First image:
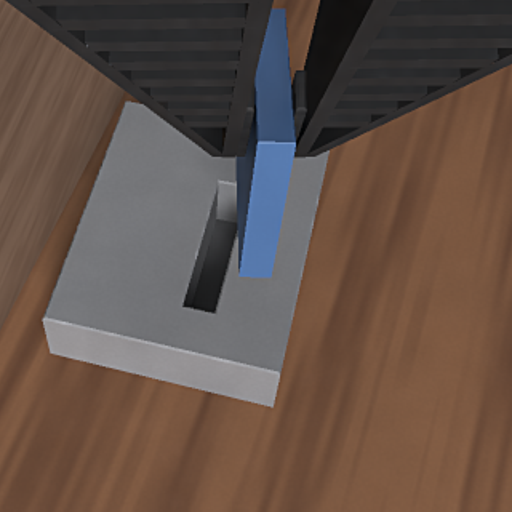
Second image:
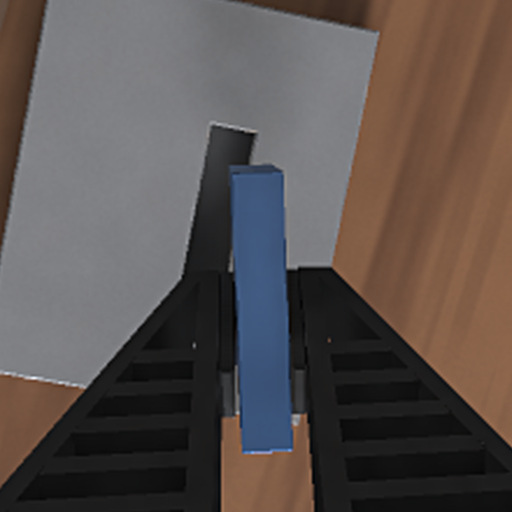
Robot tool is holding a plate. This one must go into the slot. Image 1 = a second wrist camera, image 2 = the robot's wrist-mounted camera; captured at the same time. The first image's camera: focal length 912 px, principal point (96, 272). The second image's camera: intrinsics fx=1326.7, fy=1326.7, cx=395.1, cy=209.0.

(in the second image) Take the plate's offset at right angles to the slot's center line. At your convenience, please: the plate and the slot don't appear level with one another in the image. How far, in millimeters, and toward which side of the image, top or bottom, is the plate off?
Toward the bottom, 4 mm
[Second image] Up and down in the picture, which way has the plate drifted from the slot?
Down
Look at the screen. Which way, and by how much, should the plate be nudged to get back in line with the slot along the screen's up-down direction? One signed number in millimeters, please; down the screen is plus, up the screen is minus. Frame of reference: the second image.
-4 mm
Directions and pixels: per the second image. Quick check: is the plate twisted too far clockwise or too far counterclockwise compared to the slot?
counterclockwise
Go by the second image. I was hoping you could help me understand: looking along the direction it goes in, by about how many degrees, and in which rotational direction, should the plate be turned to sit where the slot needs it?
13° clockwise
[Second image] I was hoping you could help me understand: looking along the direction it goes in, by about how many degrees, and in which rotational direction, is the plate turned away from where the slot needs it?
13° counterclockwise
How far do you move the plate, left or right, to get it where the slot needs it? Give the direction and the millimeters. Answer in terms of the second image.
6 mm left
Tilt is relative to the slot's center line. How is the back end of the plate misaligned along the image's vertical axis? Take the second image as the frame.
Tilted up
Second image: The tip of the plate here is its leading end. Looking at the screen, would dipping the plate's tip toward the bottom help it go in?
No
